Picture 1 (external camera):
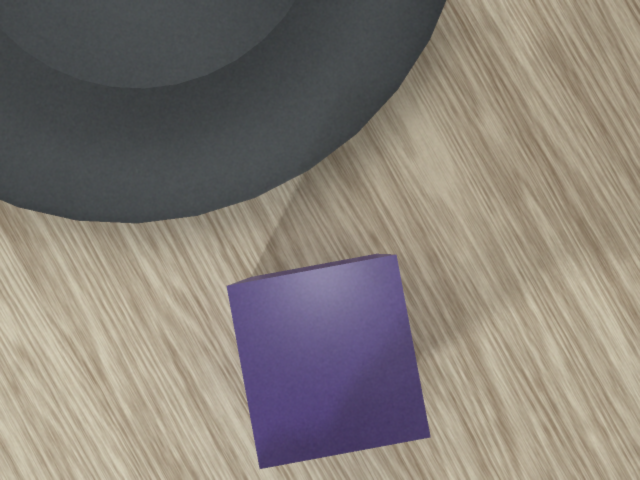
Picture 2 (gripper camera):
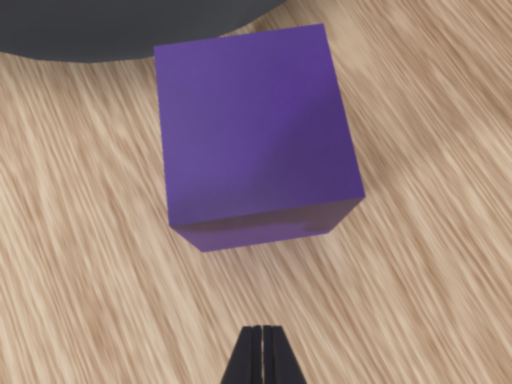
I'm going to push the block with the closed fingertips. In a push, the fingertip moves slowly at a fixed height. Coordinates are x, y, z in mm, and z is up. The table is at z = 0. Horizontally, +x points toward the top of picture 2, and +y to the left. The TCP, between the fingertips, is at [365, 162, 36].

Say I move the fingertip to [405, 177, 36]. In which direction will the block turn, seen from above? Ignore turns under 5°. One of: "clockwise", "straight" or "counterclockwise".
clockwise
